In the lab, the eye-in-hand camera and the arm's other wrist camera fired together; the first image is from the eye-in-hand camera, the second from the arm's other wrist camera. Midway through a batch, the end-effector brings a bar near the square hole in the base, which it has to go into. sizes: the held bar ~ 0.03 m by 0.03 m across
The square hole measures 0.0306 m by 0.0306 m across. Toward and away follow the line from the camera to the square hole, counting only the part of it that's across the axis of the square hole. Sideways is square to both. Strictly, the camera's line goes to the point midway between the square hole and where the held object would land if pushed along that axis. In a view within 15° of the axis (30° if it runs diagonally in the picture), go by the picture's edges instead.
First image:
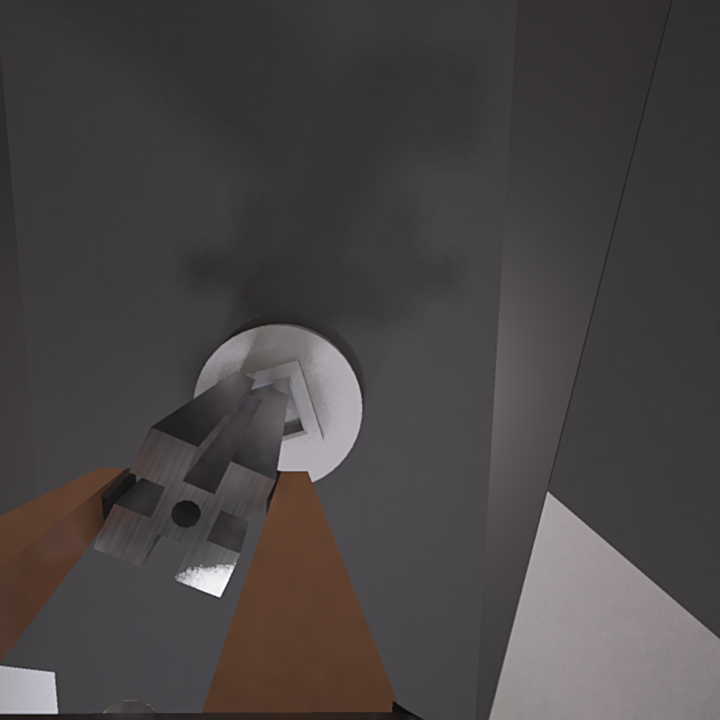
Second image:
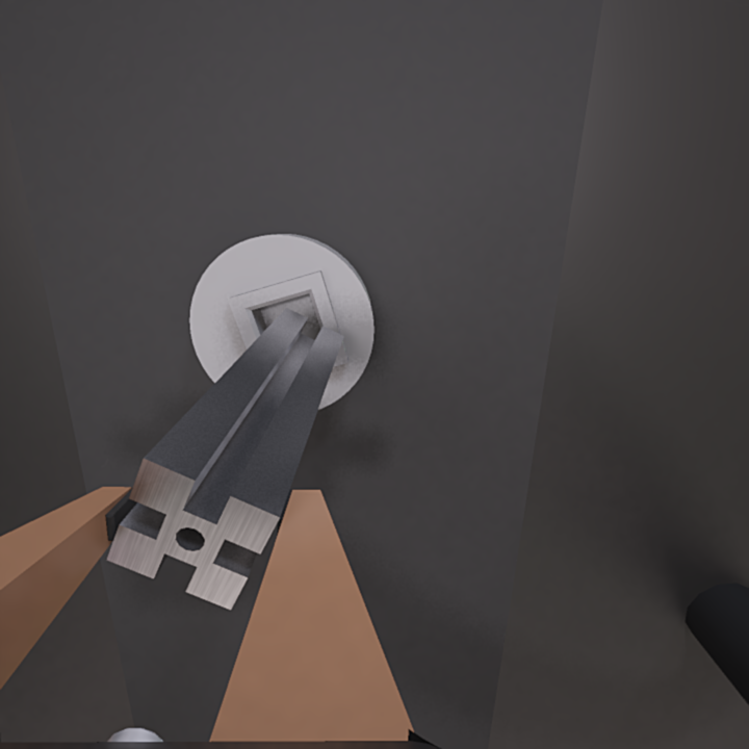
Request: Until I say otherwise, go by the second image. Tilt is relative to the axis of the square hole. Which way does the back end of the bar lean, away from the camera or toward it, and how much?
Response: Away from the camera, 5 degrees.
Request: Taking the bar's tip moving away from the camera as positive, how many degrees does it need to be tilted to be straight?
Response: 5°
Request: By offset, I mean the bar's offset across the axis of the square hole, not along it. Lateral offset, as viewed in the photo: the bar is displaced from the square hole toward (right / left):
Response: Right
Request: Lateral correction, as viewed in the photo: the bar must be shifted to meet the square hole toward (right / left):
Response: Left
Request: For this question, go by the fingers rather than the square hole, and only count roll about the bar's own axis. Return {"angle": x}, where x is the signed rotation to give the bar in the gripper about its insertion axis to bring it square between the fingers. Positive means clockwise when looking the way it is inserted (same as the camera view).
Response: {"angle": -24}
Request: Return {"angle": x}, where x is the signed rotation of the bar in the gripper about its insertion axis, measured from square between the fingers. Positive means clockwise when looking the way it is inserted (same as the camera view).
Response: {"angle": 24}
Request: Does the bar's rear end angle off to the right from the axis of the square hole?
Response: No
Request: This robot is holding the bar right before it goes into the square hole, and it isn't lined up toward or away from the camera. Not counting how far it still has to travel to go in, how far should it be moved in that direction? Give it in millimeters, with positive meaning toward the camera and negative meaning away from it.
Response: +1.0 mm
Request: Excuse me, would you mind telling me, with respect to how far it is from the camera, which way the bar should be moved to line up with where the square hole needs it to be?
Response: Nearer the camera
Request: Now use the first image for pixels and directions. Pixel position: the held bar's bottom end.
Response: (250, 408)
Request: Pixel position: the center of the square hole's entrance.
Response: (269, 413)
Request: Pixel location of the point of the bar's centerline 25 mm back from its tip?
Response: (244, 418)
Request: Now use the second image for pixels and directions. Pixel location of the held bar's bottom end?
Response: (303, 348)
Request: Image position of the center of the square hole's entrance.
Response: (289, 331)
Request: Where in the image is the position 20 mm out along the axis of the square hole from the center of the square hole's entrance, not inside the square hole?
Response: (283, 341)
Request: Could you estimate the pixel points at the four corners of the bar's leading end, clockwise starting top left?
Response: (286, 307), (344, 336), (318, 387), (263, 361)
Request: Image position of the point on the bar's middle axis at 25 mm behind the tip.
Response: (292, 366)
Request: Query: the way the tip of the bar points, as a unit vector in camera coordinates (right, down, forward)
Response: [0.06, -0.38, 0.93]
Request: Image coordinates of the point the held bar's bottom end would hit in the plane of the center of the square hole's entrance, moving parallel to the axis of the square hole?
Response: (305, 342)
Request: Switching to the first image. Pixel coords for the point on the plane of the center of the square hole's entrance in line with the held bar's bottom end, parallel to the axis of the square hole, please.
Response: (254, 403)
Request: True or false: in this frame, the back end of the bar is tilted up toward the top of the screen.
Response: True
